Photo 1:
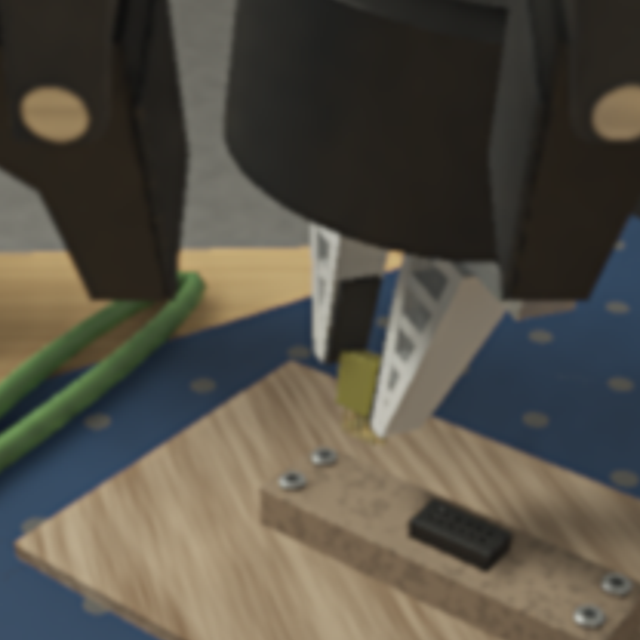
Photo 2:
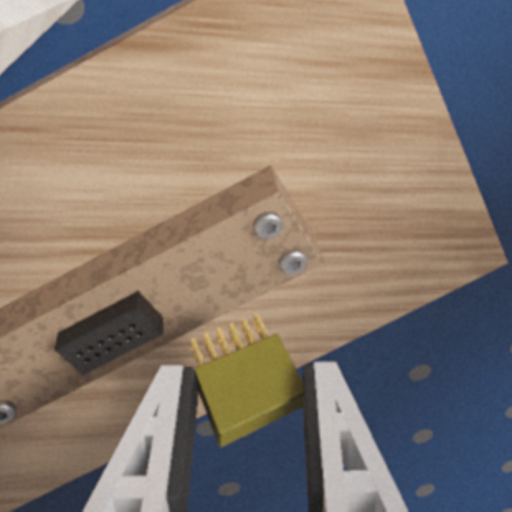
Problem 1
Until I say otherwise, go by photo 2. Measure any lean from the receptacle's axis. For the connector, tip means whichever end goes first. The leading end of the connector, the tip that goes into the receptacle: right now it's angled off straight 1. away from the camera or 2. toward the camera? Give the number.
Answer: 2
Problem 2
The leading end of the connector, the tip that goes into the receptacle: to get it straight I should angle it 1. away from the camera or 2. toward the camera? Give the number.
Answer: 1
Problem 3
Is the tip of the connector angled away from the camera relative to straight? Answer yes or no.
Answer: no
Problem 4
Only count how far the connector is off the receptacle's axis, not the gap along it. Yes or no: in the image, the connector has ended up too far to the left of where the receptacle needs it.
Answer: No
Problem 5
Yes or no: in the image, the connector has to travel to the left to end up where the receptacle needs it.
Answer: Yes
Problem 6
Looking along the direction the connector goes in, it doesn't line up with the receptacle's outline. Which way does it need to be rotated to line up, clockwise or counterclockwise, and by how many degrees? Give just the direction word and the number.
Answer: counterclockwise 27
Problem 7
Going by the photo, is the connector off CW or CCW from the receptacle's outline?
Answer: It's off 27° CW.
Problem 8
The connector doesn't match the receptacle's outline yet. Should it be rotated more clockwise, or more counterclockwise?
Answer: It should be rotated more counterclockwise.
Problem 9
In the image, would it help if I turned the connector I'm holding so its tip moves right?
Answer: Yes
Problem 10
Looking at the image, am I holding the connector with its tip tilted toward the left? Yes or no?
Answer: Yes
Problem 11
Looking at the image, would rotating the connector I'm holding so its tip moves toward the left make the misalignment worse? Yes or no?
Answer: Yes
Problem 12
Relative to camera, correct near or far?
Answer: Far
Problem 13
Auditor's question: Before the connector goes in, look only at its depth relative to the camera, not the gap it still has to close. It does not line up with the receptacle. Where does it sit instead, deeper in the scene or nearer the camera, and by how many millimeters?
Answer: Nearer the camera, 13.2 mm
